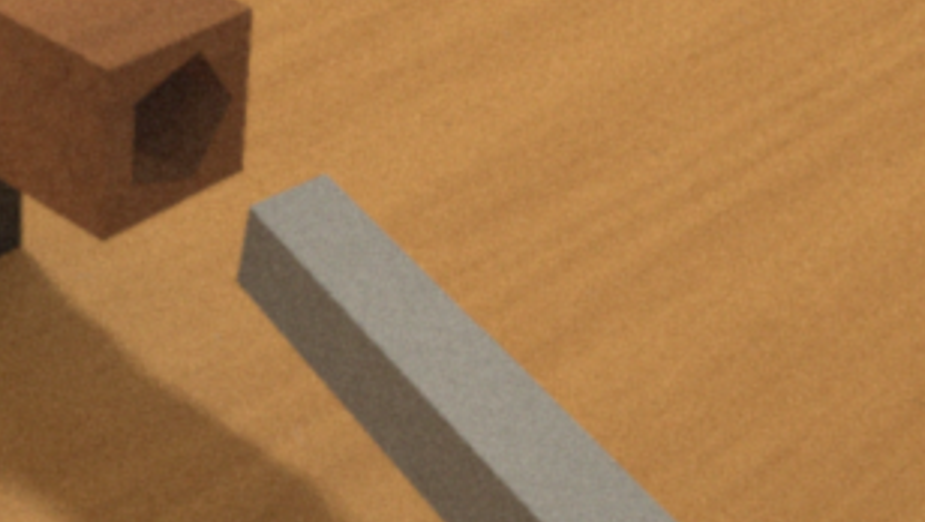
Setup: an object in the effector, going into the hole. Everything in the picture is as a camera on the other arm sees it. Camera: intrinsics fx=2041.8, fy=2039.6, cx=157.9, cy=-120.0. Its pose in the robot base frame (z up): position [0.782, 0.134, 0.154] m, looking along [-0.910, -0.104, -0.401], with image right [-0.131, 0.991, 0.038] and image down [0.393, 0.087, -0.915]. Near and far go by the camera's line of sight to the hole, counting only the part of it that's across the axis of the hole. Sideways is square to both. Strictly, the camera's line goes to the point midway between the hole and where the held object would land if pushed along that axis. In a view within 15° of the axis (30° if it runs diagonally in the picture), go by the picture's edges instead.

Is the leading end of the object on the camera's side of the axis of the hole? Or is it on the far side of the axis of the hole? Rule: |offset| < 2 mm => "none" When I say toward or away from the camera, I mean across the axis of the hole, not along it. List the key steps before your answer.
Leading end at (294, 236), hole at (178, 123)
Gap along the axis ≈ 13.3 mm
Pushed straight in, it lands at (206, 186)
Its miss has a component of 54.2 px away from the camera
Scale that way ≈ 5.35 px/mm
Offset = 54.2 / 5.35 = 10.1 mm
Answer: far side
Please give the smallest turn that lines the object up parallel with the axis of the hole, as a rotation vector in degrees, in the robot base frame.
[0, 0, 18]
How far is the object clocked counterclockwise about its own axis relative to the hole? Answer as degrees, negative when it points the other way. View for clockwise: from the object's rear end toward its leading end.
-6
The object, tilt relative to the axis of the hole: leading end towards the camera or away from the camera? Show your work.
If it were straight, the object would be seen about 58° from end-on
It's seen about 45° from end-on
Its rear end leans 58 - 45 = 13° towards the camera, so its leading end points away from the camera
Answer: away
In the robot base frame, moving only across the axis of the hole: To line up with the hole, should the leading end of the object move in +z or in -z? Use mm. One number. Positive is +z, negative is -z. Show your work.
Move down in the image ≈ -4.5 mm, along [0.50, -0.39, -0.77]
Move away from the camera ≈ -10.1 mm, along [-0.60, 0.47, -0.64]
z: -4.5 × -0.77 + -10.1 × -0.64 = 9.9 mm
Answer: +9.9
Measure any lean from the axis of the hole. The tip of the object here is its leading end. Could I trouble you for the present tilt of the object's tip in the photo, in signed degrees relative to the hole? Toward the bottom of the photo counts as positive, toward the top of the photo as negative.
-12°
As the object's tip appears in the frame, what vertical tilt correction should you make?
Tip tilted down
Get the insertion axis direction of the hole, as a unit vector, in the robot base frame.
[-0.62, -0.79, 0.00]
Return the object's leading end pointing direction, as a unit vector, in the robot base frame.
[-0.83, -0.55, 0.01]
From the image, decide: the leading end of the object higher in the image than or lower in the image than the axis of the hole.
lower
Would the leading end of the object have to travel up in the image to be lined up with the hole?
yes
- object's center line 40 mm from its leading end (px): (510, 467)
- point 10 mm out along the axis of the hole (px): (246, 160)
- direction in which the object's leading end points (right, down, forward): [-0.44, -0.38, 0.81]
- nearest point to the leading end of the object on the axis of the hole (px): (268, 172)
